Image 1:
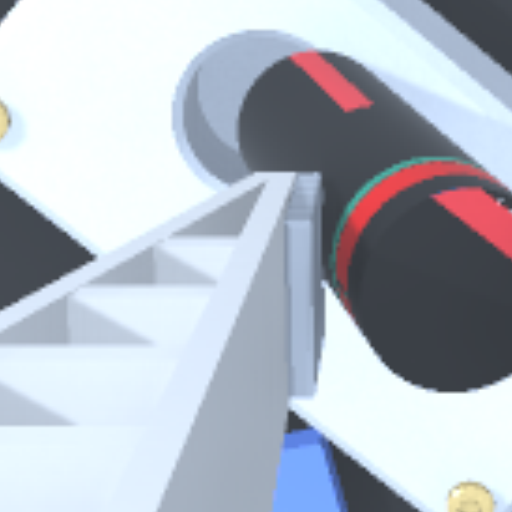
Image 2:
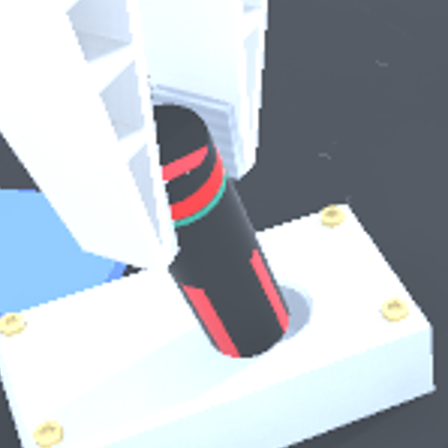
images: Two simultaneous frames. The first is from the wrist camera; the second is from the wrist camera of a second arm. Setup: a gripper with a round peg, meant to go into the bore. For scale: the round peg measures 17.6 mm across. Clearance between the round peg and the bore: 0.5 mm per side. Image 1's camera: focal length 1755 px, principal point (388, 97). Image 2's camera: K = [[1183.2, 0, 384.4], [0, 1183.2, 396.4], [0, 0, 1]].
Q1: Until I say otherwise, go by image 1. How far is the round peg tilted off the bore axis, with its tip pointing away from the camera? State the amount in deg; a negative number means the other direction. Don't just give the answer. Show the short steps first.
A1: Tip at (314, 127)
50 mm back along its center line: (440, 266)
If it were straight, that would be at (276, 287)
The difference has a component of 57.3 px nearer to the camera
At about 11.08 px/mm, that's 57.3 / 11.08 = 5.2 mm
Its rear end leans asin(5.2 / 50) = 6° that way, so its tip points further from the camera
So: 6
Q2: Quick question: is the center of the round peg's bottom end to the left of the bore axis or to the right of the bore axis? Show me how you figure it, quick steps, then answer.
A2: Tip at (314, 127), bore at (262, 118)
Gap along the axis ≈ 2.6 mm
Pushed straight in, it lands at (316, 121)
Its miss has a component of 51.8 px to the right
Scale that way ≈ 8.81 px/mm
Offset = 51.8 / 8.81 = 5.9 mm
So: right
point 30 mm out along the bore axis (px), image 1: (234, 201)
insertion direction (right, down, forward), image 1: [0.02, -0.25, 0.97]
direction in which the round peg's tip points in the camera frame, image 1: [-0.26, -0.22, 0.94]
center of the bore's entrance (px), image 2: (264, 310)
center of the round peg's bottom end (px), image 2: (247, 320)
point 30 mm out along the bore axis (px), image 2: (242, 197)
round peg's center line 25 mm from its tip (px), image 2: (212, 253)
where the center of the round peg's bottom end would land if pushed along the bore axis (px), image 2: (249, 329)
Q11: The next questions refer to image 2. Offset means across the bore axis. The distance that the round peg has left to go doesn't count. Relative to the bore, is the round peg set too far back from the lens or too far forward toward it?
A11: Too far forward toward the lens, 4.7 mm.
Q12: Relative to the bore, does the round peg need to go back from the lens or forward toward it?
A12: Back from the lens, 4.7 mm.
